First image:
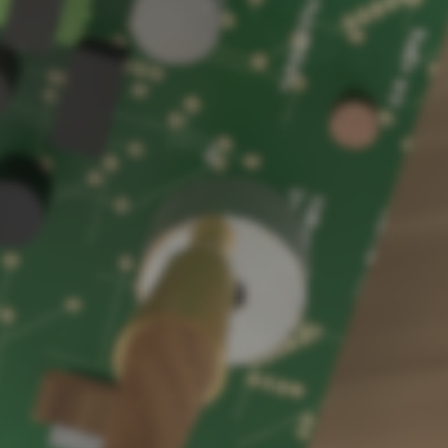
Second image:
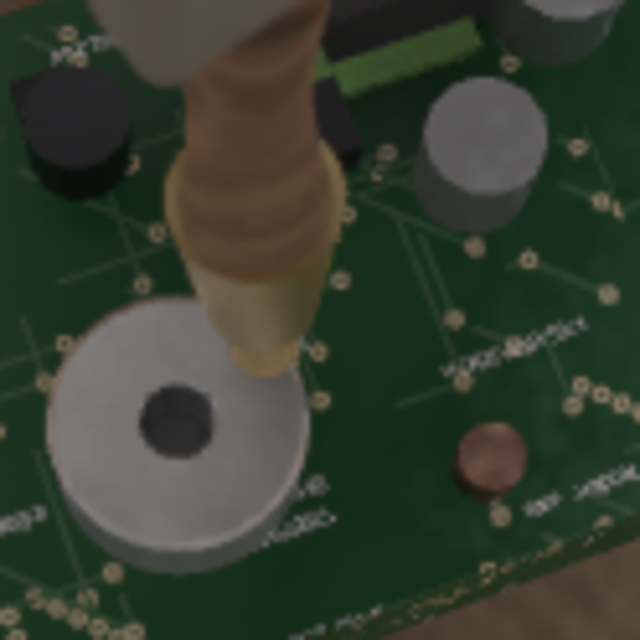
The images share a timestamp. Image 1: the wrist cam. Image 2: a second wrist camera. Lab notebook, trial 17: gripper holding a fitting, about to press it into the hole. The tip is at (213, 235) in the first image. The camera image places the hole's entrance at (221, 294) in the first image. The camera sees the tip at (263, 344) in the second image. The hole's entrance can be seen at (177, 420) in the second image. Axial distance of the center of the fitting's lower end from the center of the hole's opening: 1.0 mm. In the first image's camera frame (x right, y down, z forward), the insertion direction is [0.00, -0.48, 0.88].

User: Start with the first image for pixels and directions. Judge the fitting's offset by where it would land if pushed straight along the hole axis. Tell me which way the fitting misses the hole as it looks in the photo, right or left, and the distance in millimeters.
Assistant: Left, 1.4 millimeters
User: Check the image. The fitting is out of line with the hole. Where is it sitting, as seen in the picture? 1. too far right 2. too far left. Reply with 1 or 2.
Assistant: 2
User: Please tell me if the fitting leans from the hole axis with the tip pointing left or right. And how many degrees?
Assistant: Right, 4°
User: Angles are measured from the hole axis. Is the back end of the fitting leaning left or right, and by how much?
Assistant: Left, 4°
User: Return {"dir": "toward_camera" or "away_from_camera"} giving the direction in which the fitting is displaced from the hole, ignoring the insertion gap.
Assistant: {"dir": "toward_camera"}
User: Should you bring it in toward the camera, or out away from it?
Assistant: Out away from it
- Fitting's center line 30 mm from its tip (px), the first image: (152, 418)
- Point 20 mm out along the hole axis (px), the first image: (205, 414)
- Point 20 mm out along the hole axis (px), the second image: (175, 328)
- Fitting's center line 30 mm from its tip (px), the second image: (251, 130)
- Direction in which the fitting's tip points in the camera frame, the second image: [0.04, 0.47, 0.88]
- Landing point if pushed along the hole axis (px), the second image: (263, 348)
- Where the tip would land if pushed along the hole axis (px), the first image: (214, 230)
